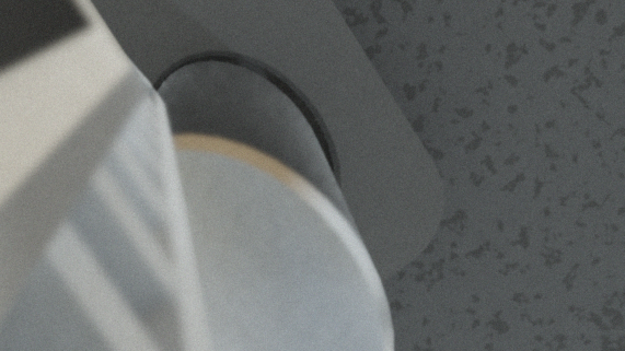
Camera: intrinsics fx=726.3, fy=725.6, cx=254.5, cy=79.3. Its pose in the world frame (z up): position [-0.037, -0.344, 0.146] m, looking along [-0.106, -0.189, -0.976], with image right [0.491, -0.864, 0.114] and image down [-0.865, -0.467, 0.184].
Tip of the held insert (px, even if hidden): [239, 155]
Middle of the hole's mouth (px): [242, 161]
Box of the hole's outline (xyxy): [146, 56, 335, 260]
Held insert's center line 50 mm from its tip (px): [239, 269]
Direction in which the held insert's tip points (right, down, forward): [-0.02, -0.15, 0.99]
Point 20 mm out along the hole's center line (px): [255, 199]
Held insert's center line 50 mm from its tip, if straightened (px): [281, 283]
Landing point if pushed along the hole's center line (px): [238, 152]

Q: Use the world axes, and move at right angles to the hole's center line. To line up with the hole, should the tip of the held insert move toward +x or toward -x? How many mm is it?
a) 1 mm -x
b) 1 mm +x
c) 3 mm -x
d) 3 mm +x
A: a

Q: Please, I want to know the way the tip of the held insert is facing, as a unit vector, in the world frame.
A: [0.02, -0.10, -0.99]

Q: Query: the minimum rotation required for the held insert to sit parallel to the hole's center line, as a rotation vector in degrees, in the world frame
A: [6, 1, 0]

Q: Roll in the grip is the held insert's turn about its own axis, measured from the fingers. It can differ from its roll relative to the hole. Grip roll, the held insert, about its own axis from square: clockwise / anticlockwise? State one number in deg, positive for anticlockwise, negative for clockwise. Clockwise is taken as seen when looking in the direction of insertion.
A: 5.7

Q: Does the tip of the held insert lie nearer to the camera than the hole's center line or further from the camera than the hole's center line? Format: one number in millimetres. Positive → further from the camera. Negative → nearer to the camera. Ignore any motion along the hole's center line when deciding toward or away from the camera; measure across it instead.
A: -2

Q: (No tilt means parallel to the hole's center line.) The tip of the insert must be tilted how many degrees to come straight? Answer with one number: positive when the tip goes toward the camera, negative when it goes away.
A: +3.5°

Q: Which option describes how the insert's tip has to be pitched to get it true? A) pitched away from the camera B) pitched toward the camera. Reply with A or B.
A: B

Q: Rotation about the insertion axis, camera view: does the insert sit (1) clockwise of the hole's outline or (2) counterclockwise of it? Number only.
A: 2

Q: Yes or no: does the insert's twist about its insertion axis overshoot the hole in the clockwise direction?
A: No
